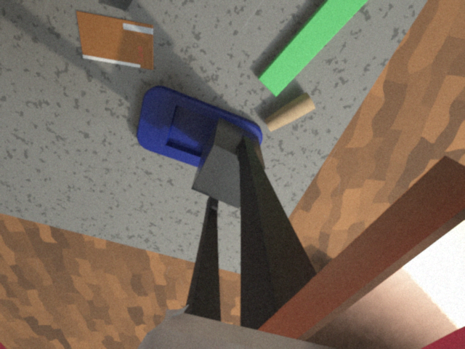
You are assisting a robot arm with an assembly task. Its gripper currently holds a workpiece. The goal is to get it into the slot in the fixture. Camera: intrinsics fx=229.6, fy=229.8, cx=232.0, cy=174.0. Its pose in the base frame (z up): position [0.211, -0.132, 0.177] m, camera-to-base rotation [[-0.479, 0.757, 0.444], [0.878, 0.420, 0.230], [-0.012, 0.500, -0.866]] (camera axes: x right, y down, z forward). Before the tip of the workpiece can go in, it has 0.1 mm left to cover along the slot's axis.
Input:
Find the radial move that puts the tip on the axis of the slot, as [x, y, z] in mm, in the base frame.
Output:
[6.1, -29.2, 0.0]
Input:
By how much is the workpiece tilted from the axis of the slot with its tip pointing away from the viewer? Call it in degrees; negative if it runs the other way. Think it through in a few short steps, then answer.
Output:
If it were straight, the workpiece would be seen about 23° from end-on
It's seen about 23° from end-on
Its rear end leans 23 - 23 = 0°
Answer: 0
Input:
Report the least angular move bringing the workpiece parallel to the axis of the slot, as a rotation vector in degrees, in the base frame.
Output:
[0, 0, 0]
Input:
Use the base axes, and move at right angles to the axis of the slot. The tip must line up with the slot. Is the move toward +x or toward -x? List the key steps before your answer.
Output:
Move to the right ≈ -29.9 mm, along [-0.22, 0.98, 0.00]
Move away from the viewer ≈ -0.4 mm, along [0.98, 0.22, 0.00]
x: -29.9 × -0.22 + -0.4 × 0.98 = 6.2 mm
Answer: +x
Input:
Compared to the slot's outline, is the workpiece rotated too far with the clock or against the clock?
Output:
with
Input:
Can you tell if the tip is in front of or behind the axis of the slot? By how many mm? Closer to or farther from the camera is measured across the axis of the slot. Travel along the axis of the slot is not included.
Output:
behind, 0.4 mm
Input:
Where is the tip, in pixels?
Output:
(229, 144)
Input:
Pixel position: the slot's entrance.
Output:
(191, 133)
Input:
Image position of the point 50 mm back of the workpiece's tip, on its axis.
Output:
(227, 177)
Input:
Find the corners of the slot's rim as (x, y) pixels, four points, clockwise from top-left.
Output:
(175, 104), (219, 121), (205, 159), (165, 145)
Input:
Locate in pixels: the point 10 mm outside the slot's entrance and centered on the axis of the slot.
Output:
(189, 138)
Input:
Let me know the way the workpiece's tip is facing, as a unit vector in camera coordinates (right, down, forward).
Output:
[0.01, -0.50, 0.87]
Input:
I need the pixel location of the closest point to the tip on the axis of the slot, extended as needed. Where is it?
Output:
(191, 133)
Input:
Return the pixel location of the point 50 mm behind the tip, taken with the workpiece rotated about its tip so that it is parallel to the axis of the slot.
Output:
(227, 177)
